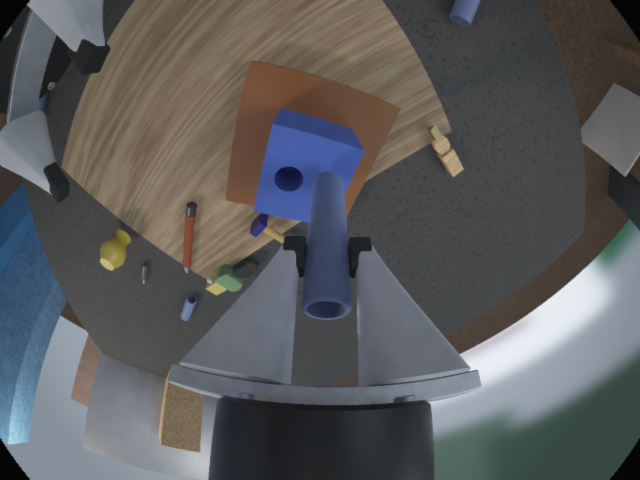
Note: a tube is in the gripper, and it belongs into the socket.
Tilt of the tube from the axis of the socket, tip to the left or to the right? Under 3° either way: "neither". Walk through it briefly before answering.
Tip at (328, 184)
50 mm back along its center line: (327, 252)
If it were straight, that would be at (339, 248)
The difference has a component of 11.4 px to the left
At about 2.45 px/mm, that's 11.4 / 2.45 = 4.7 mm
Its rear end leans asin(4.7 / 50) = 5° that way, so its tip points to the right
Answer: Right
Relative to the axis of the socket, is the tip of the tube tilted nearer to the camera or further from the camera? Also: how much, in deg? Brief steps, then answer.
Tip at (328, 184)
50 mm back along its center line: (327, 252)
If it were straight, that would be at (339, 248)
The difference has a component of 3.6 px further from the camera
At about 1.69 px/mm, that's 3.6 / 1.69 = 2.1 mm
Its rear end leans asin(2.1 / 50) = 2° that way, so its tip points nearer to the camera
Answer: Nearer, 2°
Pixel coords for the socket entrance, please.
(288, 179)
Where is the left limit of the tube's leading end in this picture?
(312, 184)
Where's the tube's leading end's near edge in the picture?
(328, 171)
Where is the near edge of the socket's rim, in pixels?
(287, 166)
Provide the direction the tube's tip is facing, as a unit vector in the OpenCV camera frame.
[0.03, -0.73, 0.69]
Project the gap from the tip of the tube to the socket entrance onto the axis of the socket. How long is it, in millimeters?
8.9 mm
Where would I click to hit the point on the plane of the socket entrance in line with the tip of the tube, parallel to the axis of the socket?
(326, 177)
